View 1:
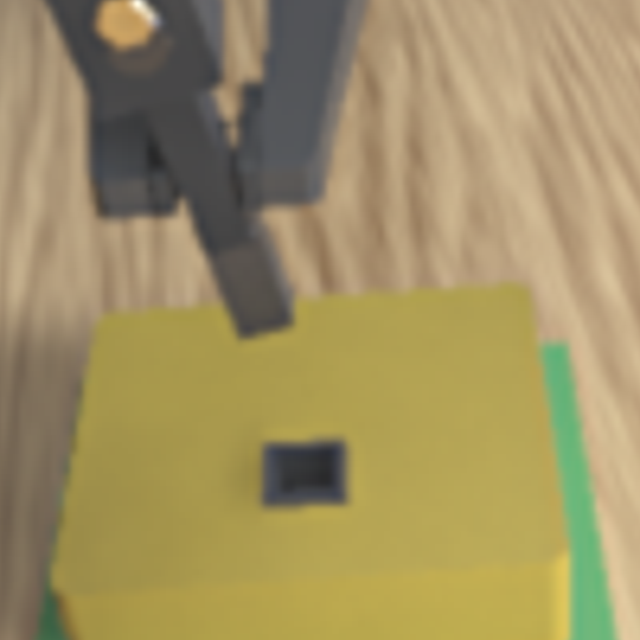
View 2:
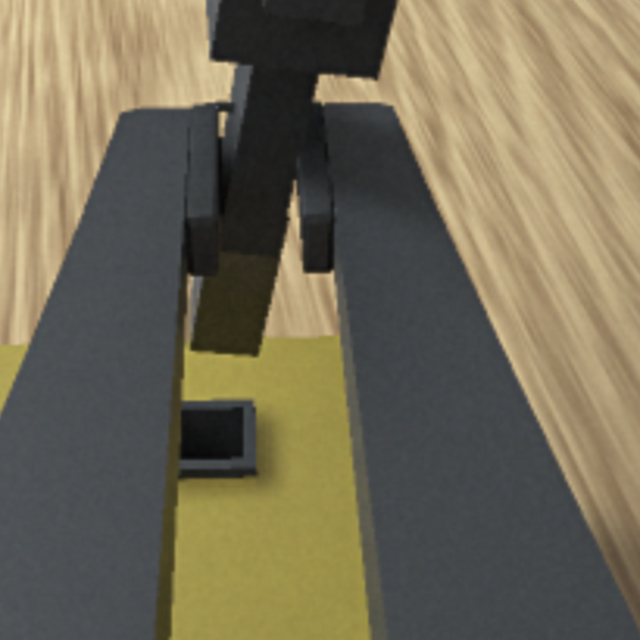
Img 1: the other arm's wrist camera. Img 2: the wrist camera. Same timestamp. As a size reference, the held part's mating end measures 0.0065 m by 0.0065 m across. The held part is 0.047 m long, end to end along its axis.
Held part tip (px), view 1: (267, 317)
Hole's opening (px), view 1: (304, 468)
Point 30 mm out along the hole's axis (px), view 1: (273, 259)
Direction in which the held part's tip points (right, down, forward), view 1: [0.26, 0.71, 0.66]
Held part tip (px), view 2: (222, 332)
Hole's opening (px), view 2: (208, 433)
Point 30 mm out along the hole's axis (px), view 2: (194, 204)
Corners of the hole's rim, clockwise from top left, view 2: (175, 409), (243, 407), (243, 458), (172, 460)
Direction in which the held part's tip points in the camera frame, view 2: [-0.17, 0.83, 0.53]
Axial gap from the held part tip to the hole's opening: 18.7 mm
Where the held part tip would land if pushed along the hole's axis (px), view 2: (229, 468)
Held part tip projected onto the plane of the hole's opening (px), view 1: (286, 441)

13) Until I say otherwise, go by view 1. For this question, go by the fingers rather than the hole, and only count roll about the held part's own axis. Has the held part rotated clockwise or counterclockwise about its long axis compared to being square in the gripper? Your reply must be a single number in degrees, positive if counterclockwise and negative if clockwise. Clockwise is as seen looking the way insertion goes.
3

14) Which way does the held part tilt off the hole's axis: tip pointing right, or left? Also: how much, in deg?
11° right

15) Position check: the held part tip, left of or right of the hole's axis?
Left

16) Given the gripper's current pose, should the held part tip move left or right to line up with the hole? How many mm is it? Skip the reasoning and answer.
1.6 mm right

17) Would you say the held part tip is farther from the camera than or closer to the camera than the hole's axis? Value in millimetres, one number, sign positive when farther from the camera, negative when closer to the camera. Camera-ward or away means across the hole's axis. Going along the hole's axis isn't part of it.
5.3

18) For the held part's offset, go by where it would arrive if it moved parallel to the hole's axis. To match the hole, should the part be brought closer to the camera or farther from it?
Closer
